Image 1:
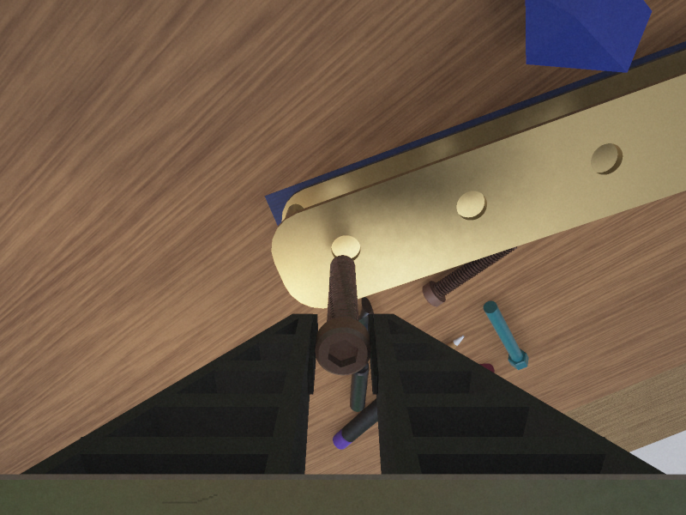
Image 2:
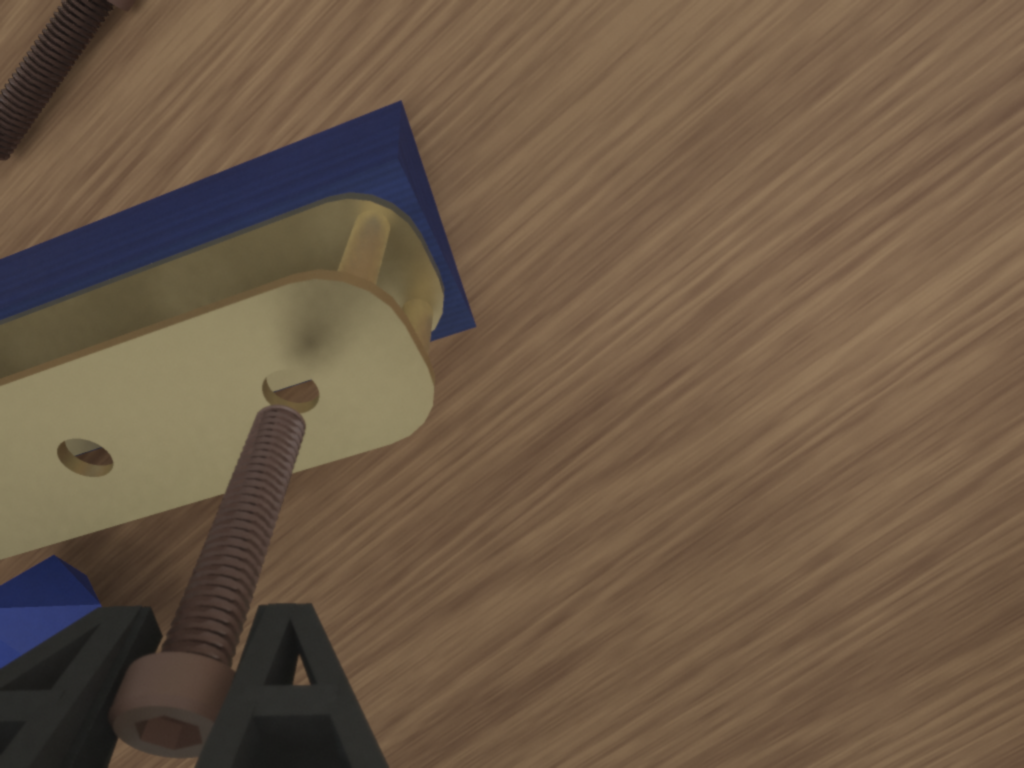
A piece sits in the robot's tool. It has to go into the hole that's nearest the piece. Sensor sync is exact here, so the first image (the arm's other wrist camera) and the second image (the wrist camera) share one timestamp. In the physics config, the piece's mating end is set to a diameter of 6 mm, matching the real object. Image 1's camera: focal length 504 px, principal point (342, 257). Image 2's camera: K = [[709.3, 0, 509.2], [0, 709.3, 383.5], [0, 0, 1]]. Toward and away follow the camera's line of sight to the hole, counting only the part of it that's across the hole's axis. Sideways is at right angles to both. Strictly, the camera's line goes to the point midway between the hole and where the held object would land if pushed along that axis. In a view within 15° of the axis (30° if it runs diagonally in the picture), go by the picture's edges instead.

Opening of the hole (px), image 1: (345, 249)
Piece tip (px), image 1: (342, 266)
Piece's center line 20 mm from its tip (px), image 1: (342, 306)
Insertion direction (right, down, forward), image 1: [0.00, -0.38, 0.93]
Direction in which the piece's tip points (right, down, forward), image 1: [0.00, -0.38, 0.93]
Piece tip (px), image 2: (281, 422)
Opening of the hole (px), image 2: (290, 392)
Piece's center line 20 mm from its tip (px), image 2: (232, 558)
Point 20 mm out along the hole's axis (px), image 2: (248, 509)
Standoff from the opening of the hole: 7.5 mm
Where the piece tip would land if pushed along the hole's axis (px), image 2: (295, 384)
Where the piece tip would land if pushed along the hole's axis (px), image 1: (342, 254)

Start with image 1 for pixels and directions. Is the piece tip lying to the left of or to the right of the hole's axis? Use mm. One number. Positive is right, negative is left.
-0.8

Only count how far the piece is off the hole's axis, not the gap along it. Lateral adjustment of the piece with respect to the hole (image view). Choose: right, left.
Right

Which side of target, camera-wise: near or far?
Far.
